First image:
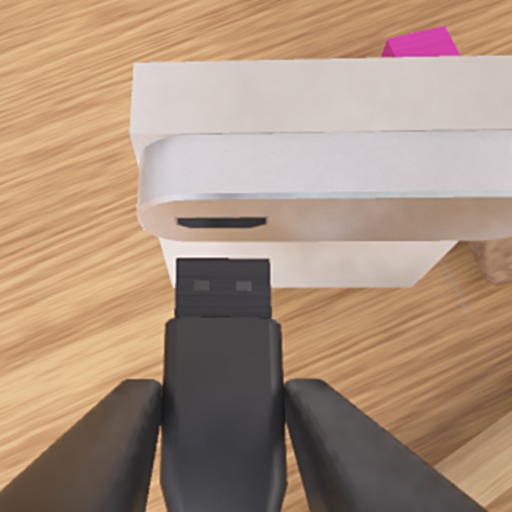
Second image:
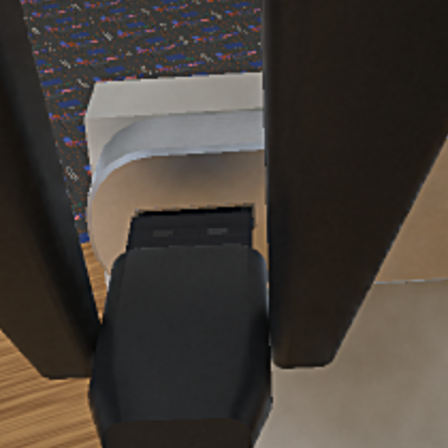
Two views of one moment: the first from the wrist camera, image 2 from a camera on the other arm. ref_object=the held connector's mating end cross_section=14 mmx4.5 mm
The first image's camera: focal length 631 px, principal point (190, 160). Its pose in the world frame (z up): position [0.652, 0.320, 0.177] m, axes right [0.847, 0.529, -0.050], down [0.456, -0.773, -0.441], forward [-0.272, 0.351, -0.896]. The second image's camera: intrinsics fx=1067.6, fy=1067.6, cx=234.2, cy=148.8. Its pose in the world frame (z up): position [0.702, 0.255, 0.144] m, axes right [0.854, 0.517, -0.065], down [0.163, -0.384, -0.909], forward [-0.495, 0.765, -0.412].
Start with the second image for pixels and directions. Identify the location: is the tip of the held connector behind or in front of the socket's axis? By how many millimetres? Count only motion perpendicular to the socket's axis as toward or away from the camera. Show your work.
The second image: tip at (193, 229), socket at (196, 225)
The first image: tip at (222, 261), socket at (221, 222)
Let g be the gap along the axis, d the offset away from the second image's camera, and s the offset to the right in the second image
s ≈ -0.4 mm
In the second image it looks 0.5 mm out along the axis: 0.48 g + 0.88 d = 0.5
In the first image it looks 5.8 mm out along the axis: 0.94 g + 0.35 d + 0.05 s = 5.8
Solving: g = 7.5 mm, d = -3.5 mm
Answer: in front, 3.5 mm
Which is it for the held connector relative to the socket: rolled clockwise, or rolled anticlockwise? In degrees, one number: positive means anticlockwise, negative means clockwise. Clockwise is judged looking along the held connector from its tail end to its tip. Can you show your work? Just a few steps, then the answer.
Across its tip, its midline runs from (133, 232) to (252, 227)
Matched to the socket, that would run from (133, 233) to (252, 226)
So it's rolled about 1° clockwise
Answer: -1
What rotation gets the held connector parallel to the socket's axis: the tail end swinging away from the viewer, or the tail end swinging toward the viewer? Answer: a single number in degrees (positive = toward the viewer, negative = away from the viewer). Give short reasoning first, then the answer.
Tip at (193, 229)
30 mm back along its center line: (180, 398)
If it were straight, that would be at (182, 387)
The difference has a component of 11.0 px away from the viewer
At about 8.89 px/mm, that's 11.0 / 8.89 = 1.2 mm
Its tail end leans asin(1.2 / 30) = 2° that way, so its tip points toward the viewer
Answer: 2
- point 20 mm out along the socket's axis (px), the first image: (222, 349)
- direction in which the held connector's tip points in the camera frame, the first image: [0.02, -0.91, 0.40]
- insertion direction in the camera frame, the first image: [0.01, -0.90, 0.44]
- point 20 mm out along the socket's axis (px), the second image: (190, 314)
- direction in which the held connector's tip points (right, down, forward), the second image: [0.00, -0.45, 0.89]
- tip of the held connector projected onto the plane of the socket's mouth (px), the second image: (195, 200)
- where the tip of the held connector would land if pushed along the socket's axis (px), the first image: (222, 214)
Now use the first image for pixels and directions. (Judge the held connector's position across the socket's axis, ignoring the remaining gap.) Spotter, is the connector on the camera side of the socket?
Yes
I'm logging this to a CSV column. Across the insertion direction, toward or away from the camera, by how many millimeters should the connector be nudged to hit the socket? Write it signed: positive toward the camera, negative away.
-3.5
